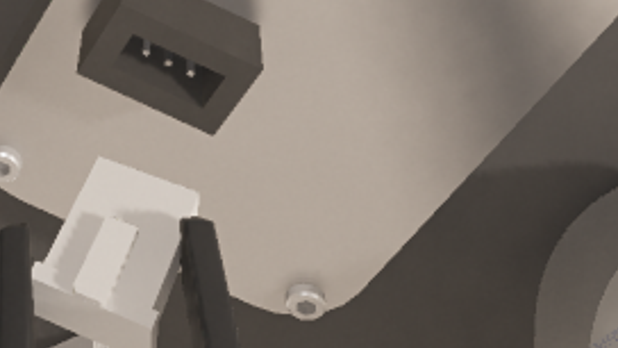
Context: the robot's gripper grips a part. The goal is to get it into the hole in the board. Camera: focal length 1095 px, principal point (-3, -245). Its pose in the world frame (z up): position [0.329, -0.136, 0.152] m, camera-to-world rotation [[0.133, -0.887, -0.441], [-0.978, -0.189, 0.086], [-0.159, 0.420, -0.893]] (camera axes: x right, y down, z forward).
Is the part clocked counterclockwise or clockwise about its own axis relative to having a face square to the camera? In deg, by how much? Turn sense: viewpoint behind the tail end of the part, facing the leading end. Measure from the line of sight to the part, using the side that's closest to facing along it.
14° counterclockwise
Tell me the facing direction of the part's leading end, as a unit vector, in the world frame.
[0.12, -0.29, -0.95]
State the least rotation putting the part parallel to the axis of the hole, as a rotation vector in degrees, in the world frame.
[17, 7, 0]
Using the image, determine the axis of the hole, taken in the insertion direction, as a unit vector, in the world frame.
[0.00, 0.00, -1.00]
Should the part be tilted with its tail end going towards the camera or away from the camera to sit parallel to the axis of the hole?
towards
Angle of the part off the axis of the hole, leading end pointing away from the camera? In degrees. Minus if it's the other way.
-4
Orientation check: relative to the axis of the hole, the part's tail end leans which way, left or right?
left
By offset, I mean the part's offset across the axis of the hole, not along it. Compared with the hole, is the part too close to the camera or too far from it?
Too far
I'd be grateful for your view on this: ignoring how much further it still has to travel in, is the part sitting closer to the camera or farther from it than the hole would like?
farther
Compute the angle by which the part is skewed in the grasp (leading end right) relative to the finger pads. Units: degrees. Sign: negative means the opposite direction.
27
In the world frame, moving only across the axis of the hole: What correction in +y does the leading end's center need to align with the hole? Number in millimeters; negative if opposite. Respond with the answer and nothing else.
-0.3
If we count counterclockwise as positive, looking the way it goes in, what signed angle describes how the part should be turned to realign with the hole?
-25°
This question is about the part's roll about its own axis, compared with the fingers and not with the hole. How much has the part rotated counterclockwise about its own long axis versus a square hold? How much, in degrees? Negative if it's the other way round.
-2
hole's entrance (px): (168, 71)
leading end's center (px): (148, 188)
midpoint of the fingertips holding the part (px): (105, 244)
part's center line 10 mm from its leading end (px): (116, 258)
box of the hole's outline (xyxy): [111, 33, 226, 108]
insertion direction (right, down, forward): [0.16, -0.42, 0.89]
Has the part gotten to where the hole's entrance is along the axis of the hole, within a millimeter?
no
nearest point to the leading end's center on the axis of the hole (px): (166, 134)
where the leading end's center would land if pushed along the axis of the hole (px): (151, 124)
